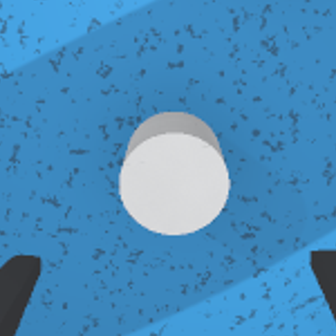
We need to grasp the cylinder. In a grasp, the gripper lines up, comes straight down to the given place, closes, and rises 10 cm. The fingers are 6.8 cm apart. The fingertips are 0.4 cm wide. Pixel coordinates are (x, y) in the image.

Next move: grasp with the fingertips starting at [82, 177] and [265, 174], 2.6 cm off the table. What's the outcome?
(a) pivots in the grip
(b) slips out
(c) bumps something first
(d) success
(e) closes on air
d
